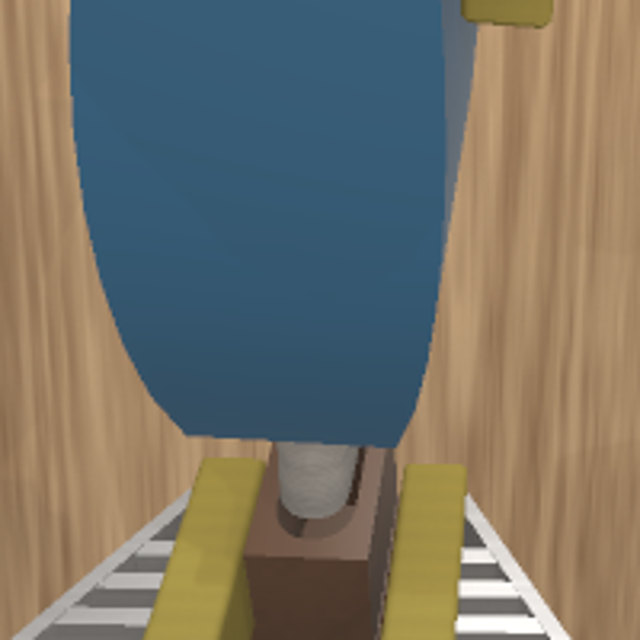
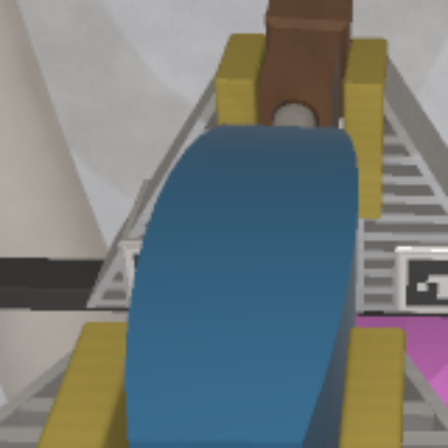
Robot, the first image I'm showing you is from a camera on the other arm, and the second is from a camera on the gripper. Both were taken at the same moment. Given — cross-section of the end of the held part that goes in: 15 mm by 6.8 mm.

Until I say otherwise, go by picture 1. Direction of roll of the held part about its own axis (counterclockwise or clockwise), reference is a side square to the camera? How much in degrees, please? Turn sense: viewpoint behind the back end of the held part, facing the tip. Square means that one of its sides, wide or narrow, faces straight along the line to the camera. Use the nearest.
10.9° clockwise
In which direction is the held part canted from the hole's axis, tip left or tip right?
left
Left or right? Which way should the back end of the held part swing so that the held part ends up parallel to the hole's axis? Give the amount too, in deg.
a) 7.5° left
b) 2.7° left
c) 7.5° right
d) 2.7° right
b
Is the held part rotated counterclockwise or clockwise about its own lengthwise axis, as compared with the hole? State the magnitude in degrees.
0.0°
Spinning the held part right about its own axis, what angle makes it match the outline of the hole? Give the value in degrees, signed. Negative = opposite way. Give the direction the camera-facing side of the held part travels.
0.0
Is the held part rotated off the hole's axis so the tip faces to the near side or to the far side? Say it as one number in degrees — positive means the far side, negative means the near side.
-7.0
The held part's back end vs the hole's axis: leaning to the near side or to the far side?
far side
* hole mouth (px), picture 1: [323, 473]
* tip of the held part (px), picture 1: [322, 466]
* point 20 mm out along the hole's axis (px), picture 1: [310, 335]
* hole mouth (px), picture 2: [295, 135]
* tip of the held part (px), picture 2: [295, 139]
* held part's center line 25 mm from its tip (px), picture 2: [276, 234]
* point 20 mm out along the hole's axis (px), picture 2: [279, 221]
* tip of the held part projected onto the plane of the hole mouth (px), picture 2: [295, 134]
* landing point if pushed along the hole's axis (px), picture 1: [323, 473]
